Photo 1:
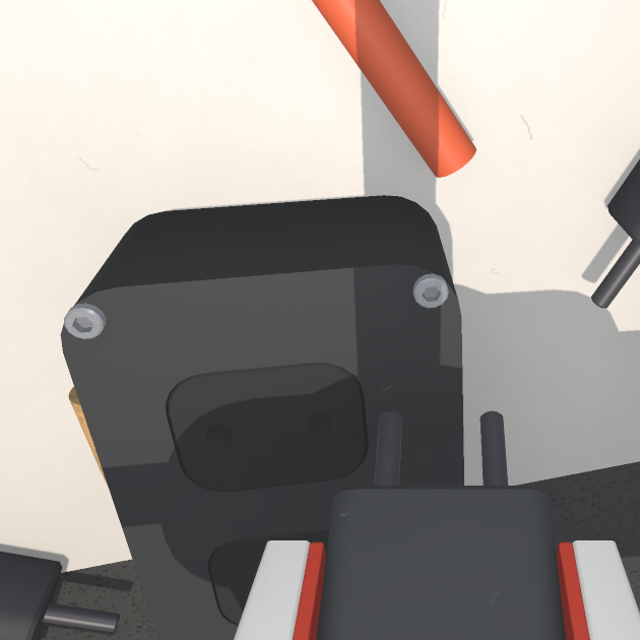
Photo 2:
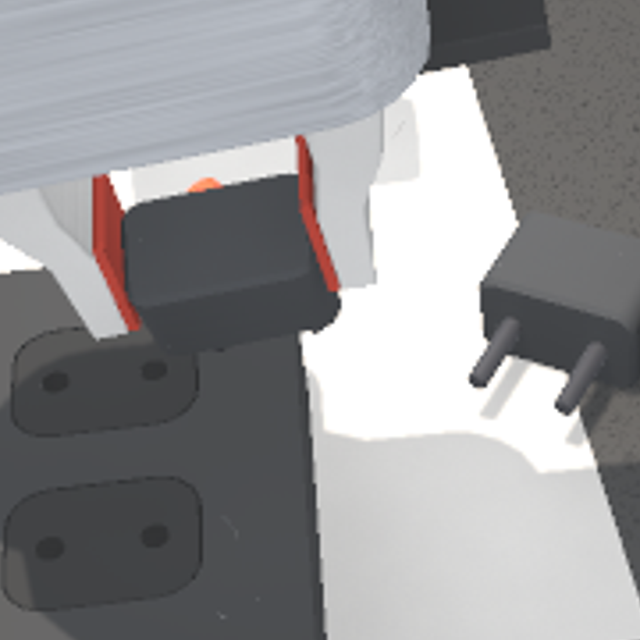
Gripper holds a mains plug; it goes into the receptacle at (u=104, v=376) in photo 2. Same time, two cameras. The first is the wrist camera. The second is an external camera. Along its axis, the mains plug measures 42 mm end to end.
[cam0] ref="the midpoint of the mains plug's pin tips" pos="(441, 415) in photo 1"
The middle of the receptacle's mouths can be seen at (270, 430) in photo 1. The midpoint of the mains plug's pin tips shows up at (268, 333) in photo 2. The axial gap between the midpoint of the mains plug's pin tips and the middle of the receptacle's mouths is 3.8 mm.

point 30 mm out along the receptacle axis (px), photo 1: (250, 565)
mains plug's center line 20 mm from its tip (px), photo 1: (441, 522)
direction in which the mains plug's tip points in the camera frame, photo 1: [0.00, -0.72, 0.70]
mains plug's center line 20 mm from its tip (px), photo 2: (244, 288)
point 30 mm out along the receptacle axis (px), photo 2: (78, 262)
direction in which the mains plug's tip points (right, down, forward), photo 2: [0.17, 0.49, 0.86]
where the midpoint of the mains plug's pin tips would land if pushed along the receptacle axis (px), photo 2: (270, 347)
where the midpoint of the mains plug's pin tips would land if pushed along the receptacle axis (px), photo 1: (438, 402)

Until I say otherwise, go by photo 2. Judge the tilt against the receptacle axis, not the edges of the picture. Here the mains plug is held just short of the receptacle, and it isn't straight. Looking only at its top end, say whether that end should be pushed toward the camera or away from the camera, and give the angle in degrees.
Away from the camera, 19°

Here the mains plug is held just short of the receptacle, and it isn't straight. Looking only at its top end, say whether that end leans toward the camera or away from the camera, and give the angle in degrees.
Toward the camera, 19°

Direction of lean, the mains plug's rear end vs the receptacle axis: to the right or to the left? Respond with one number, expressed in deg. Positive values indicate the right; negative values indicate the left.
-10

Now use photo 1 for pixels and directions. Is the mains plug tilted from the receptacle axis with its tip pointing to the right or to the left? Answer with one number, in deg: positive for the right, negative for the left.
6

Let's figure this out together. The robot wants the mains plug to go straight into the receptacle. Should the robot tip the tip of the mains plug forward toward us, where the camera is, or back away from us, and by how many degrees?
Back away from us, 20 degrees.

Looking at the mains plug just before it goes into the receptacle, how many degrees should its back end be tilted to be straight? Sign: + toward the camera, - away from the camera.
+20°
